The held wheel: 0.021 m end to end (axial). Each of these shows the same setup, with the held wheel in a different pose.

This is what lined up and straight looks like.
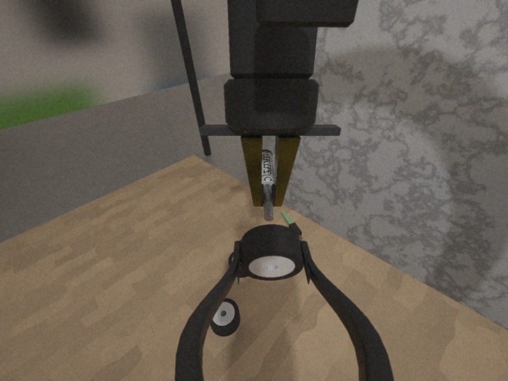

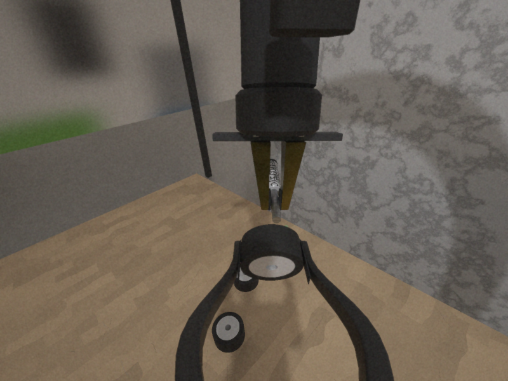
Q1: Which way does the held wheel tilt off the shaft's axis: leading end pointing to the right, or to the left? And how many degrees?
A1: right, 1°

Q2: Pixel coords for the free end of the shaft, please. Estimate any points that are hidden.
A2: (276, 220)

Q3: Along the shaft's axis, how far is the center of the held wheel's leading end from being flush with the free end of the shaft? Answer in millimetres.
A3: 24.1 mm

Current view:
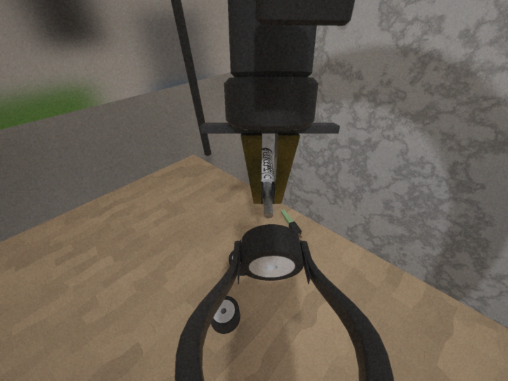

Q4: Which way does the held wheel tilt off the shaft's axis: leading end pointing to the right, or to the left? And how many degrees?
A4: 0°

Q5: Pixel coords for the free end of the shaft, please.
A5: (268, 215)

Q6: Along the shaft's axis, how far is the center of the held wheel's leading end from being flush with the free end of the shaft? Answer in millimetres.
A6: 23.4 mm

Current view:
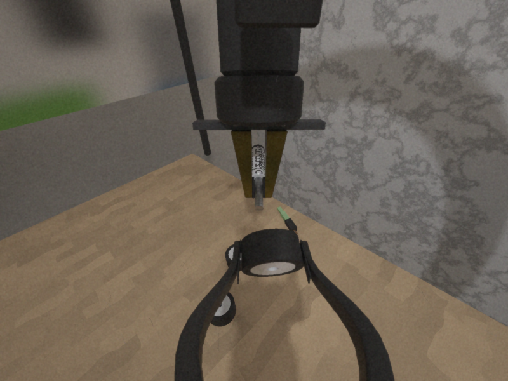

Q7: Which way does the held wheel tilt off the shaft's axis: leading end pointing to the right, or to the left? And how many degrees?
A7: left, 4°

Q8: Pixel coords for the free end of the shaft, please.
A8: (258, 208)

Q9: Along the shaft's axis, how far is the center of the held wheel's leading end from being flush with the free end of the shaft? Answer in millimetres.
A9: 32.5 mm

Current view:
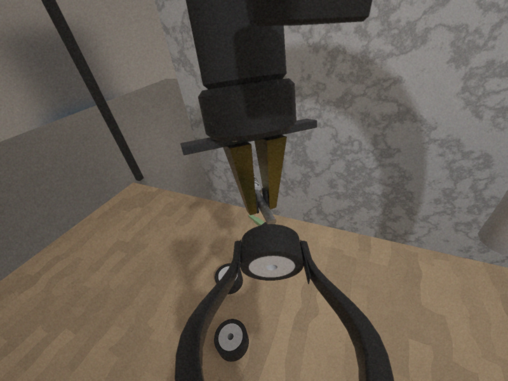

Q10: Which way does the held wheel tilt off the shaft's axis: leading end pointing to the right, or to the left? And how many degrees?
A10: right, 20°

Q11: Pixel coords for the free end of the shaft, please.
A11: (272, 222)

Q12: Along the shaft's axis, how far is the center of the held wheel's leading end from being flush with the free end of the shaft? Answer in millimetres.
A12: 14.2 mm

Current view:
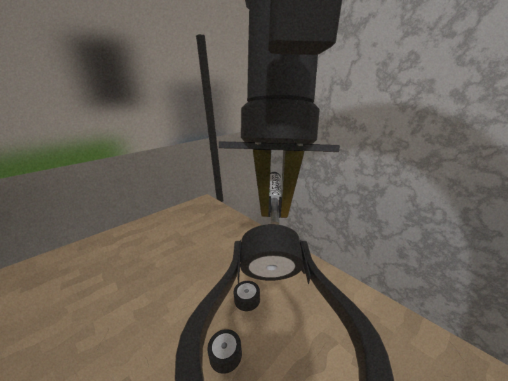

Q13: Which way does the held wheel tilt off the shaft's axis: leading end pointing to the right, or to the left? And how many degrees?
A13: left, 3°

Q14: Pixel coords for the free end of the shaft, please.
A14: (275, 224)

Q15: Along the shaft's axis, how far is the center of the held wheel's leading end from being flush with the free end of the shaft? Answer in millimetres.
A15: 27.2 mm

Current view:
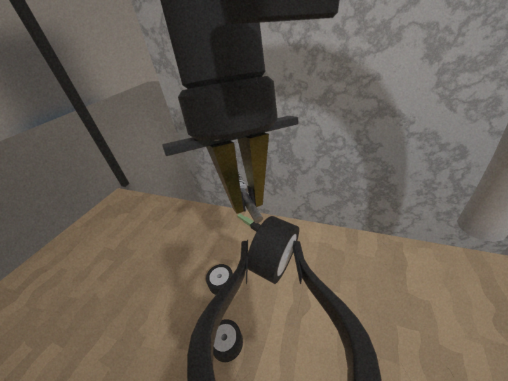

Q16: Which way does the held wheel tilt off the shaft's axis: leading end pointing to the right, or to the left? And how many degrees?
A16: left, 33°

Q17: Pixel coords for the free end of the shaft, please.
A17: (258, 219)

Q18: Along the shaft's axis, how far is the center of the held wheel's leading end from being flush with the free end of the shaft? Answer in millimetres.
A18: 18.7 mm

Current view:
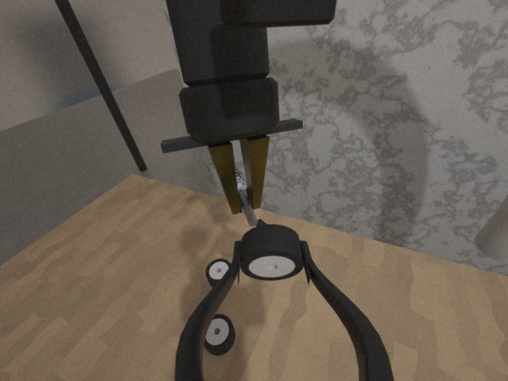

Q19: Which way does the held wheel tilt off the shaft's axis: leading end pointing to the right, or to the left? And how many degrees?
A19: right, 18°

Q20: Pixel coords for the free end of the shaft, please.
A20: (253, 223)

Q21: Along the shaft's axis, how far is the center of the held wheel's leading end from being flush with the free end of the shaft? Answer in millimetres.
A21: 18.3 mm
